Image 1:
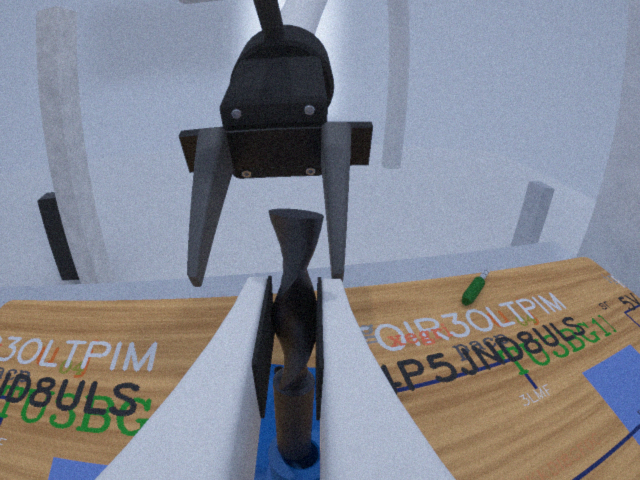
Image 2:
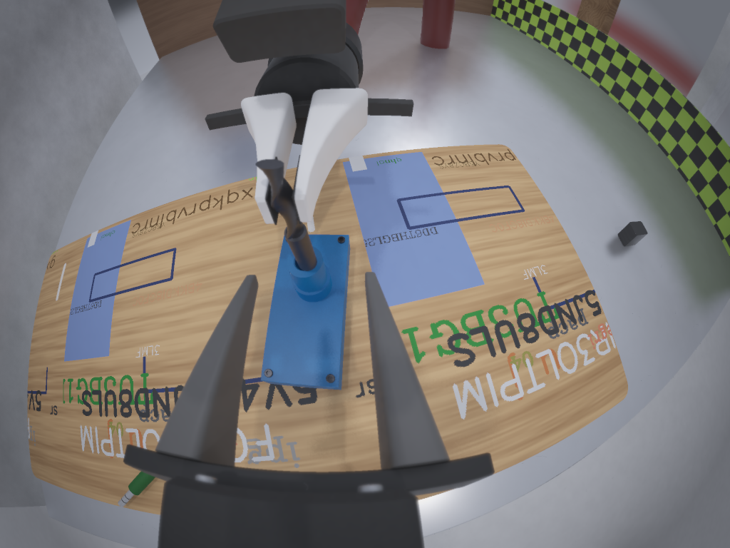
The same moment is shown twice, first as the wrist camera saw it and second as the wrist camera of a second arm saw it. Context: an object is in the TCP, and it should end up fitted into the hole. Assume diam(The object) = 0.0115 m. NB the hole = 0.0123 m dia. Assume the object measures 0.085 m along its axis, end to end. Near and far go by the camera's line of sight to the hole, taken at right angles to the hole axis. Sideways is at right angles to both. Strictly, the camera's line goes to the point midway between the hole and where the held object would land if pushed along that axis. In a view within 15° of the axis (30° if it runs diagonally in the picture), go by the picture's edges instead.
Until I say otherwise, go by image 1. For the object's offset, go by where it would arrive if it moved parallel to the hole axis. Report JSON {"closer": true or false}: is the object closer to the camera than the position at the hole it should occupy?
{"closer": false}
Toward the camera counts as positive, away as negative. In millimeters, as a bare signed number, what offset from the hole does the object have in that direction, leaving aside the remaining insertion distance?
-1.9
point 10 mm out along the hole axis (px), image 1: (301, 440)
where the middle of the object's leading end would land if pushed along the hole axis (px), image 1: (294, 448)
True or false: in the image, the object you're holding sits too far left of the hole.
True
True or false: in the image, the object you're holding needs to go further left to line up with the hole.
False
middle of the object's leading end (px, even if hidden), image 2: (308, 263)
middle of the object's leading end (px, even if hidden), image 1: (294, 447)
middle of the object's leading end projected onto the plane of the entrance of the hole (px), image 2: (308, 263)
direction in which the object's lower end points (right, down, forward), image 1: [-0.04, 0.91, 0.40]
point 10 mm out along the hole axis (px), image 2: (301, 252)
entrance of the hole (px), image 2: (304, 261)
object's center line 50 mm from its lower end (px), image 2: (289, 217)
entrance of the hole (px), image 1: (300, 453)
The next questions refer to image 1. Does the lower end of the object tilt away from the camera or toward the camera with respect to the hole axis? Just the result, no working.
toward
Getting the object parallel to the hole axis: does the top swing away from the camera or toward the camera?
toward
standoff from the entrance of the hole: 0.5 mm
